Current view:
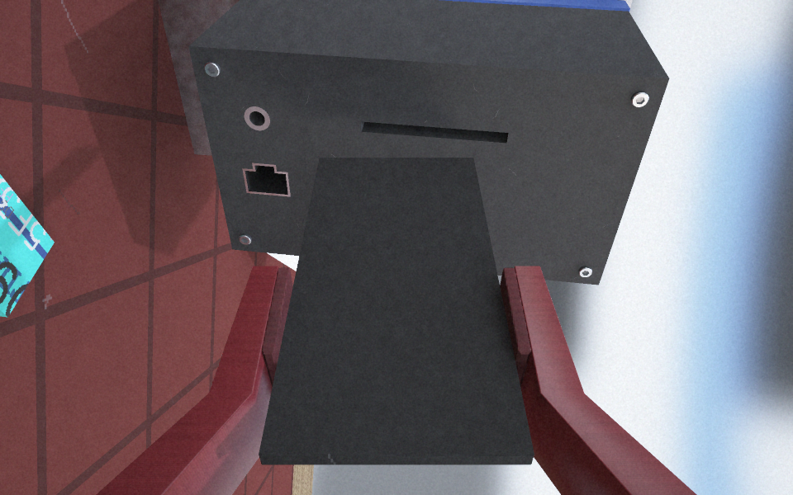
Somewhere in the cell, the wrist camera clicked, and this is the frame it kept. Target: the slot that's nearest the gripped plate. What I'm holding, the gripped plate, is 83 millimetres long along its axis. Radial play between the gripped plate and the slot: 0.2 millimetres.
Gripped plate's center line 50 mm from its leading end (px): (396, 299)
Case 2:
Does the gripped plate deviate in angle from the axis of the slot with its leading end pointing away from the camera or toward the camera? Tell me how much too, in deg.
Away, 1 degree
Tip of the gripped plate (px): (396, 162)
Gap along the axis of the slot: 12.7 mm
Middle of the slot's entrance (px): (433, 132)
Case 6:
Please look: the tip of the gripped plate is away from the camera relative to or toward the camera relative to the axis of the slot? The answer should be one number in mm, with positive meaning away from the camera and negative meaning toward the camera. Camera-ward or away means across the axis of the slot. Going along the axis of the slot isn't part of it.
3.5
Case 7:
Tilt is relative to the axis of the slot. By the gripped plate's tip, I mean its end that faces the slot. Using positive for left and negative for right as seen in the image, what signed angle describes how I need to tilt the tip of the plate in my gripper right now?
-7°
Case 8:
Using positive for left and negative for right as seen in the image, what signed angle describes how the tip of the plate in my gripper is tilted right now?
7°
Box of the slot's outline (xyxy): [360, 121, 508, 143]
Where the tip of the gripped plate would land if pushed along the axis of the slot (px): (402, 137)
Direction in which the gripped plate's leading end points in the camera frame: [0.00, -0.64, 0.77]
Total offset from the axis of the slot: 8.8 mm
